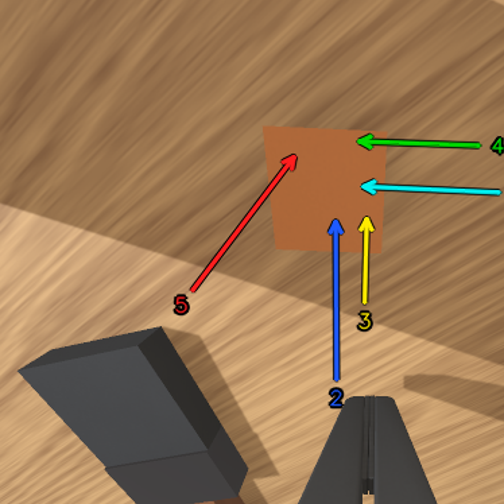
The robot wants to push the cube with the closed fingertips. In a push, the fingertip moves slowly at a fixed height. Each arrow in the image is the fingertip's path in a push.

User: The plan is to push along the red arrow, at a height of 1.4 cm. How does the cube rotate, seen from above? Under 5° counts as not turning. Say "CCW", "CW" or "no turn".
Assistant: CW
